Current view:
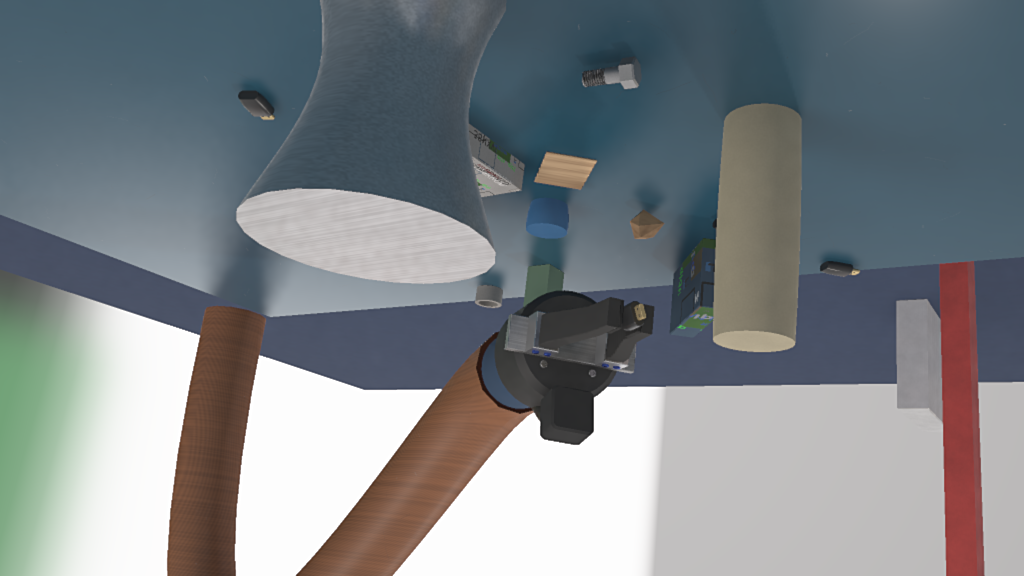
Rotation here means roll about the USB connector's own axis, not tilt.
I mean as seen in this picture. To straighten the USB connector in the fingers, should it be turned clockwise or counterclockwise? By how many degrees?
21° clockwise
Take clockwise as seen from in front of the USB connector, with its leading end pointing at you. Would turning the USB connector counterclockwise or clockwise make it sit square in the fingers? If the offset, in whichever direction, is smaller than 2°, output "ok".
clockwise
